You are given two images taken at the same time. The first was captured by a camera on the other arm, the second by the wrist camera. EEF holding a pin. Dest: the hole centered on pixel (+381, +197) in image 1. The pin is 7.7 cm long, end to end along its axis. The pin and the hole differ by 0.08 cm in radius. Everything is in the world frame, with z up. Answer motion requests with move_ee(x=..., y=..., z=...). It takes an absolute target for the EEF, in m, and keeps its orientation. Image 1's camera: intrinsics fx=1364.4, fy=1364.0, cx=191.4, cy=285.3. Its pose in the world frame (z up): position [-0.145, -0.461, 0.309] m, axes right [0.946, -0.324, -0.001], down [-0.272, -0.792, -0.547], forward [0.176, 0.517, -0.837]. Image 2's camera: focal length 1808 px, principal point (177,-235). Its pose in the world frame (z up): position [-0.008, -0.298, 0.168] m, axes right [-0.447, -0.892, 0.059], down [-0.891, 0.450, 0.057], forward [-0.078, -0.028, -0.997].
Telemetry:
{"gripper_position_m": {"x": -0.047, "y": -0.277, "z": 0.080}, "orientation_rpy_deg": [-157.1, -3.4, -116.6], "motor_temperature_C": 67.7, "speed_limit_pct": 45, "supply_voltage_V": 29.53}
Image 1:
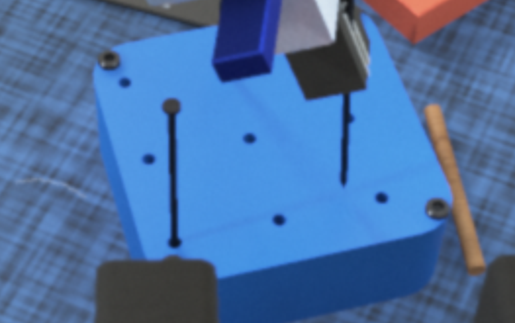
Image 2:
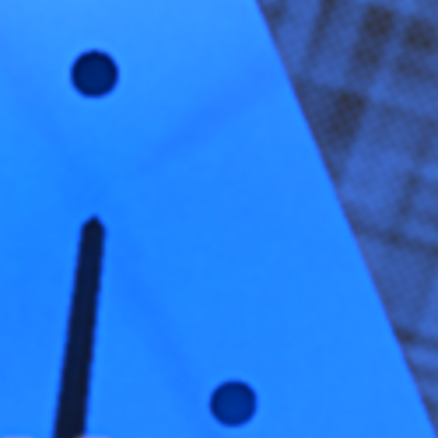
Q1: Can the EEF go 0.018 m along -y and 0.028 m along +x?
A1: move_ee(x=-0.019, y=-0.295, z=0.080)
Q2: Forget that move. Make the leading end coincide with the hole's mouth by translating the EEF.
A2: move_ee(x=-0.038, y=-0.281, z=0.078)
